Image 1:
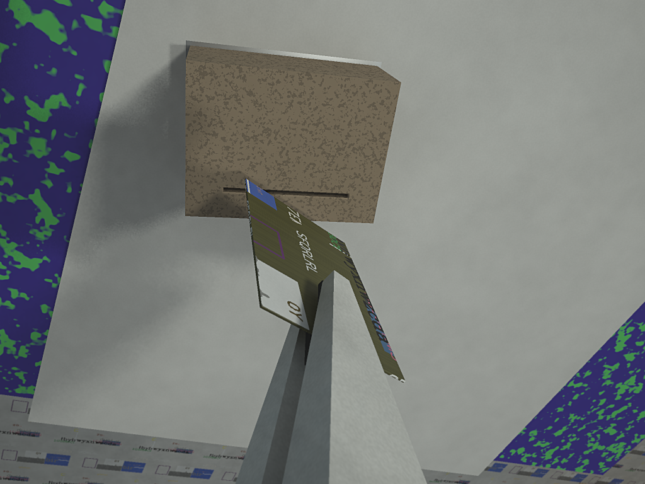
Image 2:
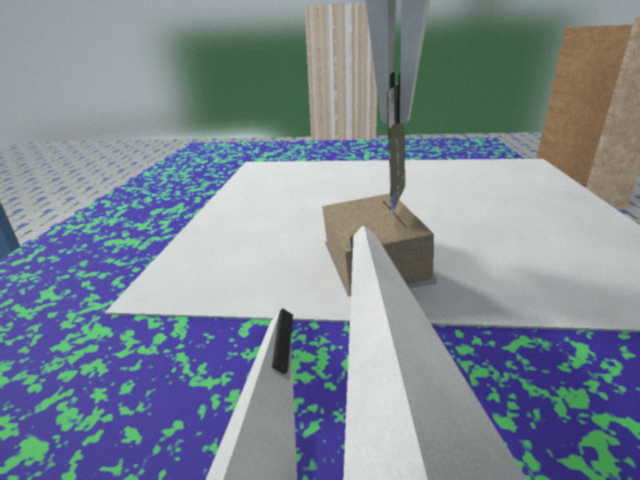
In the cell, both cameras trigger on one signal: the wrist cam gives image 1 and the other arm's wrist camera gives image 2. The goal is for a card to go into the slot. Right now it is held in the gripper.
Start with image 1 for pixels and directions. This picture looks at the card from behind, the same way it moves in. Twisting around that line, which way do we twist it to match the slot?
Counterclockwise.

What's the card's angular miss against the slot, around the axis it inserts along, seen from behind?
31.8 degrees clockwise

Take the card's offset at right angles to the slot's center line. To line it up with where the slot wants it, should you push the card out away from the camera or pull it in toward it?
Pull in

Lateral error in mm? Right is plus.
1.7 mm

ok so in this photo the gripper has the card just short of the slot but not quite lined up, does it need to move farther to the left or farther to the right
farther to the left

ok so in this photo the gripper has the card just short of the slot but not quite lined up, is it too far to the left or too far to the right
too far to the right
